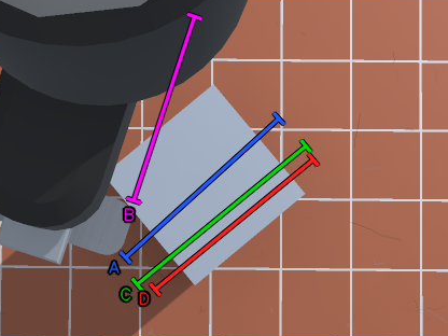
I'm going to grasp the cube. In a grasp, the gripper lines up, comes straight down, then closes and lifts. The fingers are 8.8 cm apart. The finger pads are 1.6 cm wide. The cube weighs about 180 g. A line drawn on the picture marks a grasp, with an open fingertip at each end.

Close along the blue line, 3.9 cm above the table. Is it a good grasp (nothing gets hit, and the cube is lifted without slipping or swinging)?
Yes
